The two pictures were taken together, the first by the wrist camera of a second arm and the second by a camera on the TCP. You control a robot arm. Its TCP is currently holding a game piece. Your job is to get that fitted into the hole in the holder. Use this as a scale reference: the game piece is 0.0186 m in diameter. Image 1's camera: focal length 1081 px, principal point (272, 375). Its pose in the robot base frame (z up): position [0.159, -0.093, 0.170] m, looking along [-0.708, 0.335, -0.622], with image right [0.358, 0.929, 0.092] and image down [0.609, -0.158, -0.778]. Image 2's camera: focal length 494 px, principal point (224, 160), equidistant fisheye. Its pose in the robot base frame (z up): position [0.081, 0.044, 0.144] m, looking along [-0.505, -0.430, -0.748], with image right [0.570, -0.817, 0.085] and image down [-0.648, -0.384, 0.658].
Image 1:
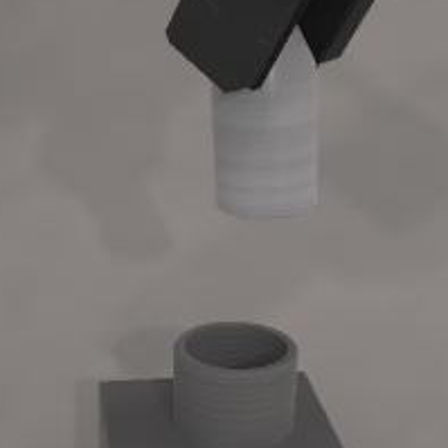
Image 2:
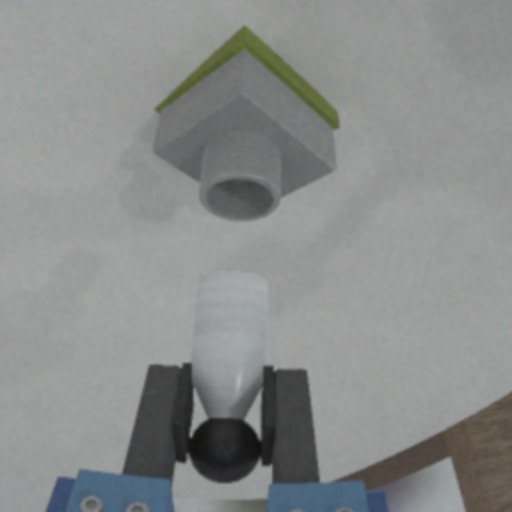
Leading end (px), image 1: (266, 204)
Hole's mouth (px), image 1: (236, 346)
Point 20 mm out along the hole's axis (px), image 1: (240, 250)
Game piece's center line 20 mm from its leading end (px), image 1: (263, 93)
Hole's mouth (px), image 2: (239, 199)
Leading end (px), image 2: (231, 282)
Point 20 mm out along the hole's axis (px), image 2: (236, 258)
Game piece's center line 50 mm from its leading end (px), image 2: (223, 480)
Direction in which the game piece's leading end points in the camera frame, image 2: [0.04, -0.81, 0.59]
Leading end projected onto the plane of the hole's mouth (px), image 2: (237, 190)
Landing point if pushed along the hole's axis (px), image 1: (258, 351)
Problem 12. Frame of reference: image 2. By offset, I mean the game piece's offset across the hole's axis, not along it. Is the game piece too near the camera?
Yes
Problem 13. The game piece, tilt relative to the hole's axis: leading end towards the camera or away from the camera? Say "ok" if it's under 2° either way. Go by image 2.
Towards
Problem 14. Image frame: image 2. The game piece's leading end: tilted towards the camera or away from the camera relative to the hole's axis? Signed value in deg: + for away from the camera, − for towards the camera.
-4
